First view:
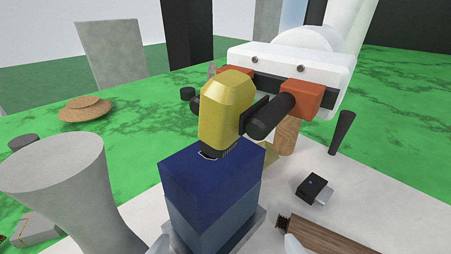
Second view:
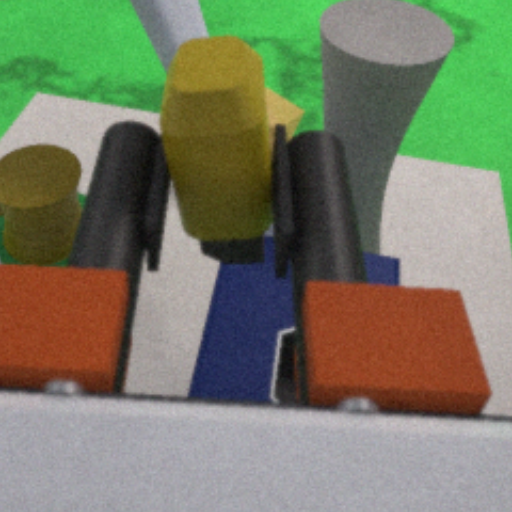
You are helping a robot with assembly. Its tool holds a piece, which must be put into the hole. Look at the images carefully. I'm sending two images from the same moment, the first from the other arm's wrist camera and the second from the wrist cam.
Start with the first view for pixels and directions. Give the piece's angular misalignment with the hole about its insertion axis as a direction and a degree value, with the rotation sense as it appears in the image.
anticlockwise 8.9 deg
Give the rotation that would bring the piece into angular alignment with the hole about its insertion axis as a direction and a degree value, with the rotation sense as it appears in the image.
clockwise 8.9 deg
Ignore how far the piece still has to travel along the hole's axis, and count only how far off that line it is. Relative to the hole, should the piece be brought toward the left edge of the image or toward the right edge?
It should be brought toward the left edge.
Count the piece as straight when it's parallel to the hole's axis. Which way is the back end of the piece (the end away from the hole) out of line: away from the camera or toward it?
Toward it
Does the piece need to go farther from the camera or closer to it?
Farther from the camera, by 26.5 mm.
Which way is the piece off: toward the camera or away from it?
Toward the camera, 26.5 mm.
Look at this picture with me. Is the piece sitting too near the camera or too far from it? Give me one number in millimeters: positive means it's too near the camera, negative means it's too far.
+26.5 mm
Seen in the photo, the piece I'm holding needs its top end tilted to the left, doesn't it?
Yes
